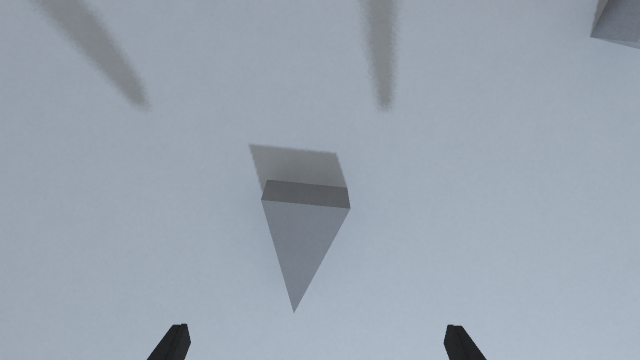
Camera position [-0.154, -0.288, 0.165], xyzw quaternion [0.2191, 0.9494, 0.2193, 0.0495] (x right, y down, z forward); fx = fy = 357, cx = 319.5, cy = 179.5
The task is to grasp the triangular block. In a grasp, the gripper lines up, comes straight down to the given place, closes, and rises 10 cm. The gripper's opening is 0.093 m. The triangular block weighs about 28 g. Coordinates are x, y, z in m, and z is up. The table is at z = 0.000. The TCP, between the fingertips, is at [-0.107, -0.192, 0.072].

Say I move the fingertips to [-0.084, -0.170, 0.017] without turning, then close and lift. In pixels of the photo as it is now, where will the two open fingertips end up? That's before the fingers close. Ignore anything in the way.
[212, 287] and [384, 288]

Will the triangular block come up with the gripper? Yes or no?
Yes

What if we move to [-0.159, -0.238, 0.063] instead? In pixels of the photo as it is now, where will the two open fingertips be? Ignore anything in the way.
[255, 161] and [555, 162]

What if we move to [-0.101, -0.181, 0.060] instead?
[205, 329] and [431, 329]

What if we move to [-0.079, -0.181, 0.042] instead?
[176, 314] and [375, 315]

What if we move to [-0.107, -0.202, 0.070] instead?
[176, 309] and [434, 310]
